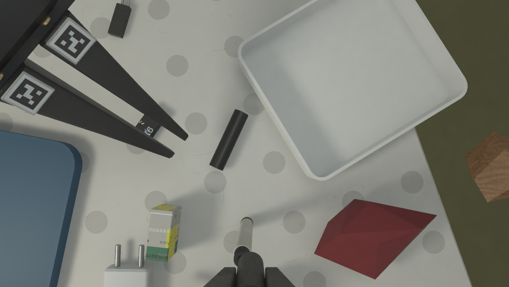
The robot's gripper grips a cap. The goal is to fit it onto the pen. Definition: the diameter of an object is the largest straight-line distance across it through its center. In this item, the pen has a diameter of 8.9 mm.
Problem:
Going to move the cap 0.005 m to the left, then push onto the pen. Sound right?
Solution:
Yes. It's already straight, so go ahead.
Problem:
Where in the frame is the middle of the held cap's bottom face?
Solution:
(250, 264)
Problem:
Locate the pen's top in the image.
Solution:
(240, 263)
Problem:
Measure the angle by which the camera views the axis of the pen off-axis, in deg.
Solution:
15°
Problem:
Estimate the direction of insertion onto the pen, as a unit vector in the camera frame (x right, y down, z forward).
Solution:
[0.00, 0.06, 1.00]
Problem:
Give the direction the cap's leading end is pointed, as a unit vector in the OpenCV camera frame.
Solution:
[0.00, 0.06, 1.00]
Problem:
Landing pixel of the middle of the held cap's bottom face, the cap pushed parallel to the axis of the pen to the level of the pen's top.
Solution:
(250, 263)
